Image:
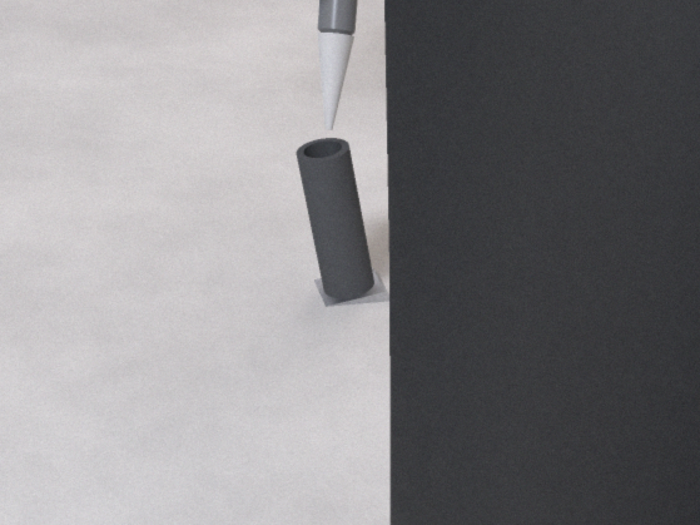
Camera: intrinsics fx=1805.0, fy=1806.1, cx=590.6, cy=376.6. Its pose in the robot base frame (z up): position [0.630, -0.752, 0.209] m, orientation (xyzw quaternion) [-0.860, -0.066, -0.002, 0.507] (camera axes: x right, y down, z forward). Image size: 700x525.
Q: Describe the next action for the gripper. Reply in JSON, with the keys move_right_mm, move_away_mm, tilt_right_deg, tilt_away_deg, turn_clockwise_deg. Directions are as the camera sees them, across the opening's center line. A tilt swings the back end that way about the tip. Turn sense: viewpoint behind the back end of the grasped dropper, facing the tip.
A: {"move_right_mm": -2.3, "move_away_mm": 4.2, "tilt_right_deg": -15, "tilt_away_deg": -26, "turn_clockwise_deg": 0}
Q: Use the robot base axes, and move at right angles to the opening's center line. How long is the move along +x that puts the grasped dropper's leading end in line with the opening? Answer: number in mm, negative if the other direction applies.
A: -3.4
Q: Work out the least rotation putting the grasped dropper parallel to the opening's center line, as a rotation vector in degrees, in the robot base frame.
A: [29, -7, 4]
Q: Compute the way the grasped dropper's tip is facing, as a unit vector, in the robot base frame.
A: [0.02, -0.42, -0.91]
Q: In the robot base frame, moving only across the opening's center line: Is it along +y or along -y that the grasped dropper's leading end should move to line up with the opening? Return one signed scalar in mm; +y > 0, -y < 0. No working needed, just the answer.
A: 3.3
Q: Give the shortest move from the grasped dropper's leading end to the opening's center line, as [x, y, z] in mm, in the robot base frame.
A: [-3.4, 3.3, -0.3]
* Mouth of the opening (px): (322, 149)
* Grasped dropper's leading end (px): (328, 129)
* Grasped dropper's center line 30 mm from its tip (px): (338, 3)
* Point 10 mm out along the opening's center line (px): (315, 111)
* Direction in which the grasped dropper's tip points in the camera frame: [-0.09, 0.99, 0.08]
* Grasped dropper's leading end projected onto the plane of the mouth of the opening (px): (333, 154)
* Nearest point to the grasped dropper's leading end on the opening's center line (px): (317, 124)
